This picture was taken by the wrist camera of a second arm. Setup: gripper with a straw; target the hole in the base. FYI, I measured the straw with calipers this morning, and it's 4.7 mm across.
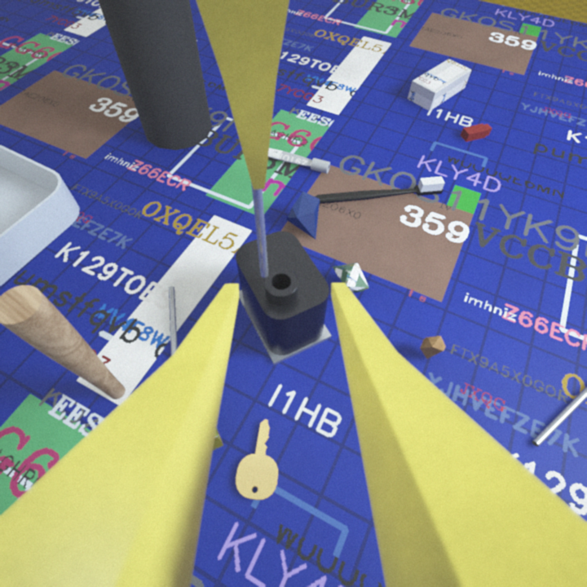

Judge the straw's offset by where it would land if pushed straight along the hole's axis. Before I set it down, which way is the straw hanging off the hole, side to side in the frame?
Left
